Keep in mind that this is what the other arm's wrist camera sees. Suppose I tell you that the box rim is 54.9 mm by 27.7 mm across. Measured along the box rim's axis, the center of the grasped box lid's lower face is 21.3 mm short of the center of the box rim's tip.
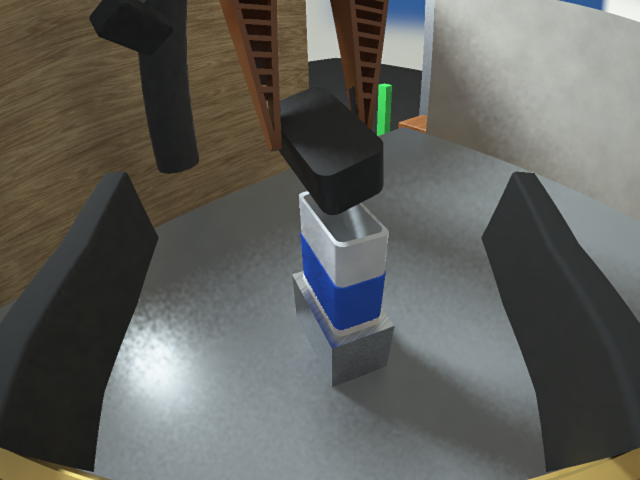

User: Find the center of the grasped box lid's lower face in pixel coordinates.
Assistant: (327,165)
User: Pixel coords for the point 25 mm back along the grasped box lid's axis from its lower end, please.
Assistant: (321,127)
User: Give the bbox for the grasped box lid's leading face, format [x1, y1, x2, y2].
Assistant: [274, 122, 388, 220]
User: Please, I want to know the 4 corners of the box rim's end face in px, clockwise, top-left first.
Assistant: (296,193), (342,183), (392,233), (337,248)
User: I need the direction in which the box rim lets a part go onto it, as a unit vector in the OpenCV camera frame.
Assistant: [0.03, 0.81, 0.59]
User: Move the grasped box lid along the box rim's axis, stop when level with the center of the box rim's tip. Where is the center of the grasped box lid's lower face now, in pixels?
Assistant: (328,201)
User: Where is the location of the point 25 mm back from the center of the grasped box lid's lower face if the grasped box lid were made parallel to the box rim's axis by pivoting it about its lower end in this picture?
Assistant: (326,117)
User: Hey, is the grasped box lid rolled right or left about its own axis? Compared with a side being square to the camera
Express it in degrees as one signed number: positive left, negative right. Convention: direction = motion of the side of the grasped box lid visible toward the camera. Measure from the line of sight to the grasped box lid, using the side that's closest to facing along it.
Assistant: -23
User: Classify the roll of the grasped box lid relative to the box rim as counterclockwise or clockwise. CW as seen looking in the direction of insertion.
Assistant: counterclockwise
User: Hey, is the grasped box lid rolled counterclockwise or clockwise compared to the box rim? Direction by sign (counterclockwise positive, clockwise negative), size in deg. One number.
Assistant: 5
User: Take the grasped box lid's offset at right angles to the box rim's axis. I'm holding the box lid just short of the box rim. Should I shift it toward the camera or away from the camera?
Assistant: I should shift it toward the camera.
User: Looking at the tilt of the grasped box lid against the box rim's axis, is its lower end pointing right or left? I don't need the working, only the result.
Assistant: right
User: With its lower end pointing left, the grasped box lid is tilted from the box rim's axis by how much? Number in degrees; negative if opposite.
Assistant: -5
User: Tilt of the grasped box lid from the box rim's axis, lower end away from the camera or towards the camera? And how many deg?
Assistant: away, 22°
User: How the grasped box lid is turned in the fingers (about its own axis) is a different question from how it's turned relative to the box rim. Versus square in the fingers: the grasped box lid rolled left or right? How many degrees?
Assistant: right, 11°
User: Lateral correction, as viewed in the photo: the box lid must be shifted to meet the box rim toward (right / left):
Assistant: Right
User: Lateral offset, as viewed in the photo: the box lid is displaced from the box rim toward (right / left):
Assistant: Left
